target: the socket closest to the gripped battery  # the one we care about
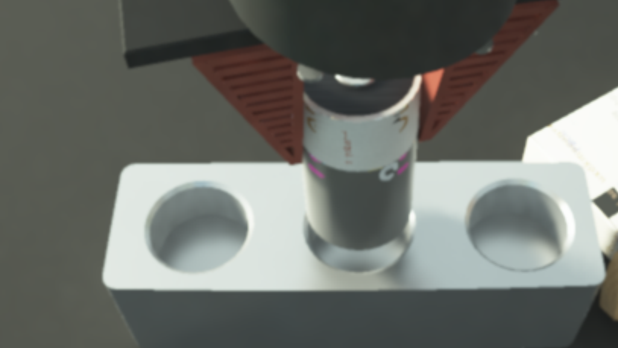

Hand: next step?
It's lined up and straight, so push it straight in.
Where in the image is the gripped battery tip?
(359, 205)
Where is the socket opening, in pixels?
(359, 225)
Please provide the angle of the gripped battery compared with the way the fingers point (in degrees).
10°
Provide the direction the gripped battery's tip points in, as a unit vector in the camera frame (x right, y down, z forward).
[0.00, 0.60, 0.80]
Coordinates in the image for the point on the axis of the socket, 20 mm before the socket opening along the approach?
(359, 189)
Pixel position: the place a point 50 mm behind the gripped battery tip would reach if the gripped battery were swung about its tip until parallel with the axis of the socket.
(358, 99)
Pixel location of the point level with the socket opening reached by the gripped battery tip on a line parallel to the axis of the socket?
(359, 225)
